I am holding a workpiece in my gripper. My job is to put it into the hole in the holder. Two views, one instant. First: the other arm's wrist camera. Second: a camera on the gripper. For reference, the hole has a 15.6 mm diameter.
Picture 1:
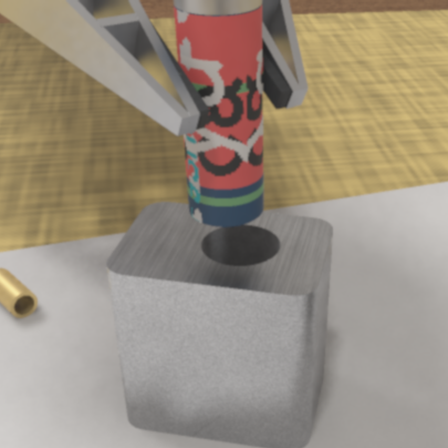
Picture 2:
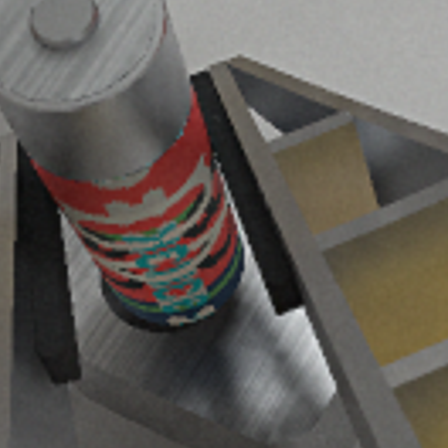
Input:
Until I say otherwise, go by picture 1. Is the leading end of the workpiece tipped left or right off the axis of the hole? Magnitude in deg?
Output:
Right, 1°

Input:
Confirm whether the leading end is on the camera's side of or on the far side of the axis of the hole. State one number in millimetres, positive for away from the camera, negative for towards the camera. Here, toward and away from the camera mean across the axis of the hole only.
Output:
1.4

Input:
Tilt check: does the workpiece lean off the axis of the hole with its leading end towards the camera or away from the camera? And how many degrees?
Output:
0°

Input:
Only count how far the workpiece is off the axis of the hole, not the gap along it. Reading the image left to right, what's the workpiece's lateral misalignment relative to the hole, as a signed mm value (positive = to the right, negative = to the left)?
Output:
-2.6 mm
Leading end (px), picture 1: (226, 209)
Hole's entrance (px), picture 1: (240, 244)
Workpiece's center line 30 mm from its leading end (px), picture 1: (219, 52)
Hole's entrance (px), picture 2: (168, 270)
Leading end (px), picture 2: (177, 264)
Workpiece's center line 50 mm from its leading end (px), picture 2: (66, 24)
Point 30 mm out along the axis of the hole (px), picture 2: (110, 162)
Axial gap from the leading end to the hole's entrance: 7.0 mm
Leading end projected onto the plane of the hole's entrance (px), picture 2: (187, 284)
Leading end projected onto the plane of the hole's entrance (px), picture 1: (227, 241)
